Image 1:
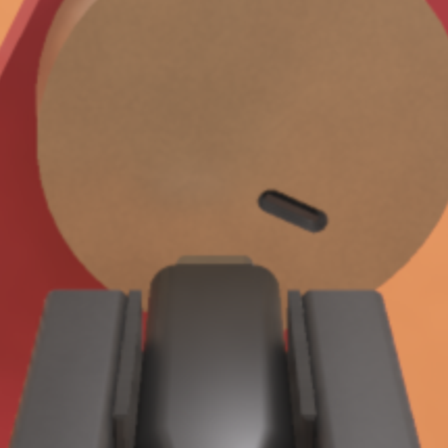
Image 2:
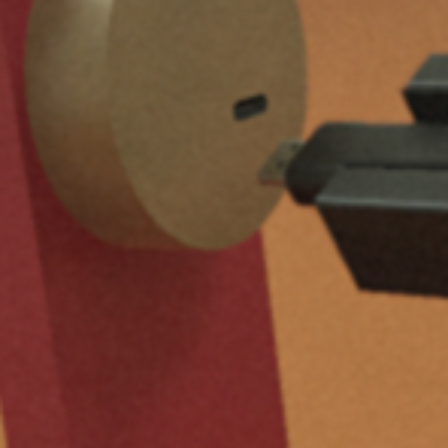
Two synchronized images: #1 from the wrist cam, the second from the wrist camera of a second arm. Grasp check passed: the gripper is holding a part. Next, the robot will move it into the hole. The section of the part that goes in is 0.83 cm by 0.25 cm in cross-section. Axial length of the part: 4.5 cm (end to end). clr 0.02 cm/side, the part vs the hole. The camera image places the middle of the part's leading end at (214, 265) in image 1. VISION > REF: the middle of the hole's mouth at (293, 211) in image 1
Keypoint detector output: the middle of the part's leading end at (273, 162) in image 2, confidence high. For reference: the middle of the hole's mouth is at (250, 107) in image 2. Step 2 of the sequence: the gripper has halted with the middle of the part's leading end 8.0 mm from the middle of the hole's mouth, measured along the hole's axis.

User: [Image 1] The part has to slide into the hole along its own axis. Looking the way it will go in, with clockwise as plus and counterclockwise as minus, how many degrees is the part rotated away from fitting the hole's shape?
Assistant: -28°

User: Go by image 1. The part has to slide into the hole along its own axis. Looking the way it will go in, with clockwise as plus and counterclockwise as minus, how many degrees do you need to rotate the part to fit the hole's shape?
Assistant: +28°

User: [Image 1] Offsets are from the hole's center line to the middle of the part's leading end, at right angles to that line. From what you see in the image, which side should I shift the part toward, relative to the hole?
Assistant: The right

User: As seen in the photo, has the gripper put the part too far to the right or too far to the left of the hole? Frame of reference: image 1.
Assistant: It has put it too far to the left.

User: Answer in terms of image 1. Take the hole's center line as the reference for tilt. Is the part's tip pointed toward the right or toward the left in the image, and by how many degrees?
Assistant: Toward the right, 6°

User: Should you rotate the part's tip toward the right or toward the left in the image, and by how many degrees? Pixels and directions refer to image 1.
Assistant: Toward the left, 6°

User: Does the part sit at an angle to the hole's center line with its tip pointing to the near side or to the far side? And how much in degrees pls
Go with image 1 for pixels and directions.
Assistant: 5° to the far side

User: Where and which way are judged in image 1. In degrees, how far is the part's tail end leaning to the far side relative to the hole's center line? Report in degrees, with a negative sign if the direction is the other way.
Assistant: -5
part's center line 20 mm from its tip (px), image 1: (214, 354)
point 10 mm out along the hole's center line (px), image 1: (309, 251)
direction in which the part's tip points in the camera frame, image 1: [0.00, -0.25, 0.97]
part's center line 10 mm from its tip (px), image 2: (329, 164)
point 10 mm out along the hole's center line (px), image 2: (310, 105)
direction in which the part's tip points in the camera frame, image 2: [-0.74, -0.13, 0.66]
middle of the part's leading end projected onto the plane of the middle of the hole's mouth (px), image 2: (225, 162)
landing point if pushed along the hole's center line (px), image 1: (205, 231)

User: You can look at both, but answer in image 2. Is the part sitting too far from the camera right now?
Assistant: No
